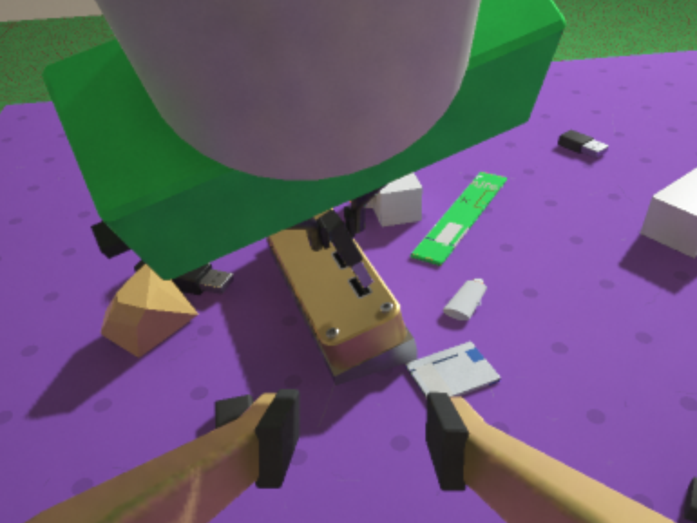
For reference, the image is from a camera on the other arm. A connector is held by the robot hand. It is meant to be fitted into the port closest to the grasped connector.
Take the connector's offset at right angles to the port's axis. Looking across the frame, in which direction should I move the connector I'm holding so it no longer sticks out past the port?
To the left.

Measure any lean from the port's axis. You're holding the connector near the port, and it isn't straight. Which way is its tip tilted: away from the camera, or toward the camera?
toward

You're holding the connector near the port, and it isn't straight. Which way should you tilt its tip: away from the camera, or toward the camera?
away

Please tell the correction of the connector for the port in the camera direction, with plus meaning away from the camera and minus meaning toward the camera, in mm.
+6.9 mm

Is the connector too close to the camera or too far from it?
Too close

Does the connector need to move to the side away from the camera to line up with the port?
Yes

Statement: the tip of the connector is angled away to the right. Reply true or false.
true

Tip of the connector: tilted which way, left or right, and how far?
10° to the right
